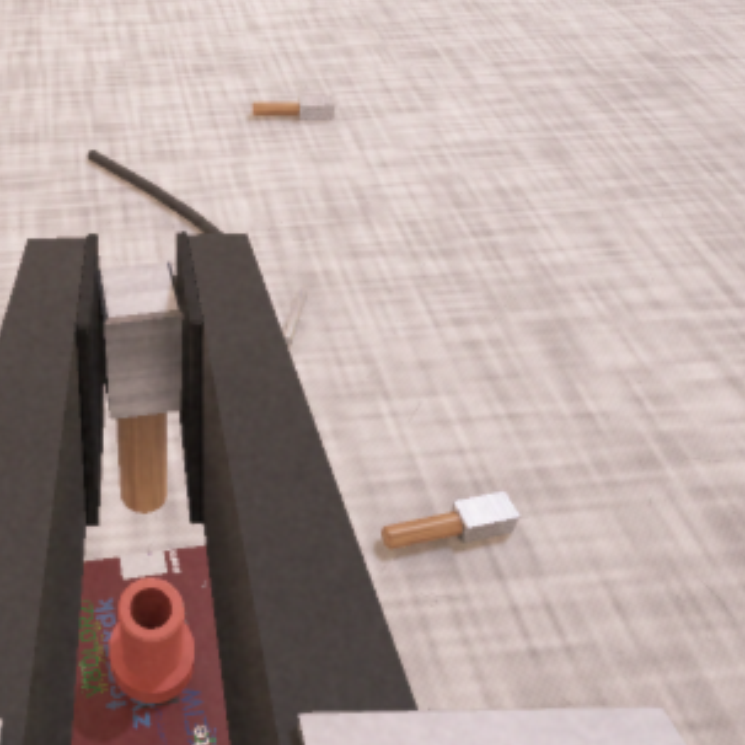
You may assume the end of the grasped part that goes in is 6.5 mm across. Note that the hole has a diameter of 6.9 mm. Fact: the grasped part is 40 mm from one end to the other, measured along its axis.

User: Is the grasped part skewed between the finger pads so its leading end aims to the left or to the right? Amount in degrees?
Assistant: 0°
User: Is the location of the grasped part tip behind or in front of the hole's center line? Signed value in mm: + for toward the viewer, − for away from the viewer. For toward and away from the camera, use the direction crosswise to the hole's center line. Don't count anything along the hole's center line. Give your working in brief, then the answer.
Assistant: Leading end at (143,495), hole at (150,608)
Gap along the axis ≈ 31.9 mm
Pushed straight in, it lands at (146,609)
Its miss has a component of 1.0 px toward the viewer
Scale that way ≈ 6.05 px/mm
Offset = 1.0 / 6.05 = 0.2 mm
Final answer: 0.2
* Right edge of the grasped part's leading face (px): (162,494)
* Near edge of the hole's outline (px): (151,629)
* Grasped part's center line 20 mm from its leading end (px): (141,402)
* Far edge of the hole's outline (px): (150,587)
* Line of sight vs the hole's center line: 27°
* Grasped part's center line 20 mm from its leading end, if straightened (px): (141,402)
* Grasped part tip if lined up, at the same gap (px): (148,494)
